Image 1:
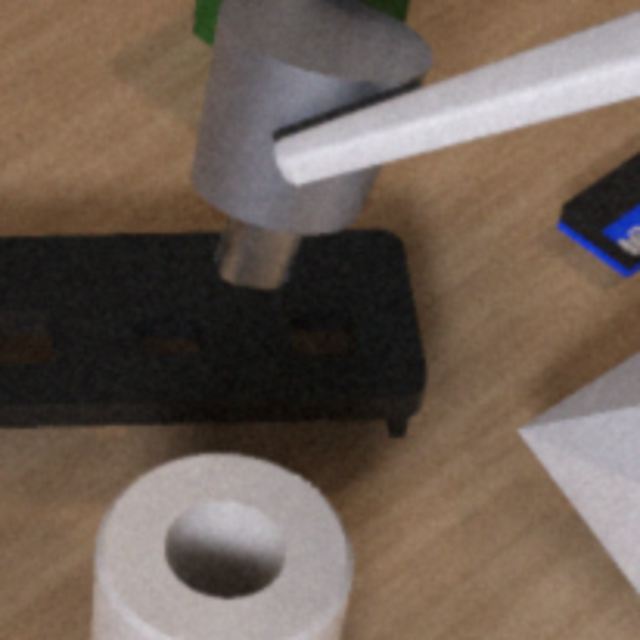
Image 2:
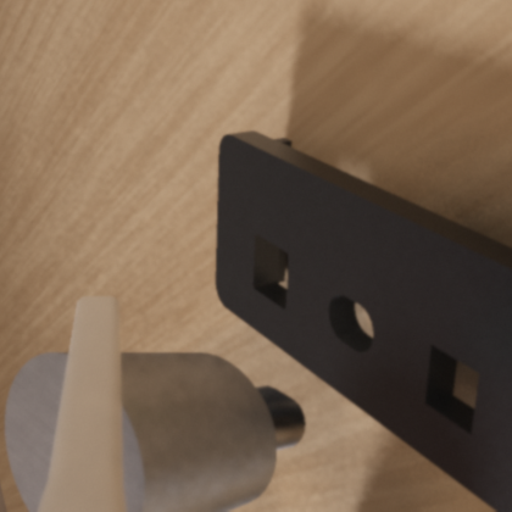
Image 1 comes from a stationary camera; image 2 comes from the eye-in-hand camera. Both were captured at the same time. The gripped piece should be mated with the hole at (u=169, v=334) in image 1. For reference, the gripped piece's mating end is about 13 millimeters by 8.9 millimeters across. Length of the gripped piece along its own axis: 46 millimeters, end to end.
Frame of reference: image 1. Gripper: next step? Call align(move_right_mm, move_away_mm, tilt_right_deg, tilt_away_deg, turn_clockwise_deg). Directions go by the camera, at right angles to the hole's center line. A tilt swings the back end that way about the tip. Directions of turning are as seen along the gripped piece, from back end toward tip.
align(-12.9, 5.6, -10, -15, -1)
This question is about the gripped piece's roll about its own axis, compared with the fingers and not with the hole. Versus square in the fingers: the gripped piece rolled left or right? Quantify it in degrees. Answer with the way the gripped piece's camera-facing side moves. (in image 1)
1° left
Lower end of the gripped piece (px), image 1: (249, 273)
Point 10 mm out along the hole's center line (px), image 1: (172, 296)
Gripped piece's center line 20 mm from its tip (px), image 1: (281, 172)
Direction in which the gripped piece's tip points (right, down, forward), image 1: [-0.20, 0.74, 0.64]
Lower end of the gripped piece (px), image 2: (279, 415)
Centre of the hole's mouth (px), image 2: (350, 323)
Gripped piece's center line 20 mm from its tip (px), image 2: (195, 430)
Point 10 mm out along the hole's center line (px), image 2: (306, 333)
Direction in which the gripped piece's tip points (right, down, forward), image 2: [0.77, -0.01, 0.64]
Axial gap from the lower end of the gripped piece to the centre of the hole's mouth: 0.023 m
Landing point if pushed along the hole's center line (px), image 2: (386, 386)
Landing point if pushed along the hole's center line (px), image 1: (238, 363)
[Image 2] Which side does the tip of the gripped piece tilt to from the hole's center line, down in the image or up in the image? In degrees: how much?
4° down
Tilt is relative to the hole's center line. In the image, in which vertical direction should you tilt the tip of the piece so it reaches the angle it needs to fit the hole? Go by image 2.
Up
